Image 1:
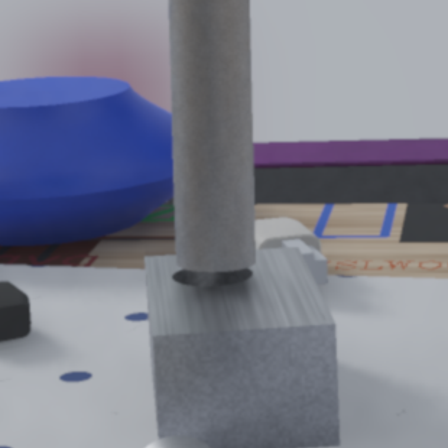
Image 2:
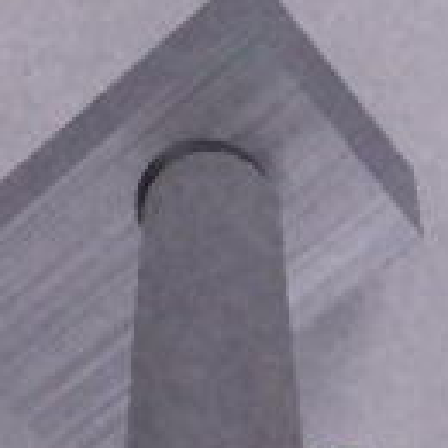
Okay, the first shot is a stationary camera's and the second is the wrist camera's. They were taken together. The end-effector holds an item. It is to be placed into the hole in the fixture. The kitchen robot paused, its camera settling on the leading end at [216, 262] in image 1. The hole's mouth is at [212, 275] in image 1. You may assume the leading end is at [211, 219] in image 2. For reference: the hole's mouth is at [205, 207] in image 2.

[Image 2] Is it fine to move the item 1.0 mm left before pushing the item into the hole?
Not yet. Tilt the item's back end 2° left, pivoting on its leading end. Then make that move, and slide it straight in.
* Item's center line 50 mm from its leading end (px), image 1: [210, 35]
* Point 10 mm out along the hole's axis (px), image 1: [210, 230]
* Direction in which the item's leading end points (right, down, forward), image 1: [0.03, 0.99, 0.16]
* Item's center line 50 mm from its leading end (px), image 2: [214, 408]
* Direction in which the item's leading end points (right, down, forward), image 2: [-0.04, -0.60, 0.80]
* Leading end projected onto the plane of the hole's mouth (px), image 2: [212, 211]
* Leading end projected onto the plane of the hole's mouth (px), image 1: [216, 274]
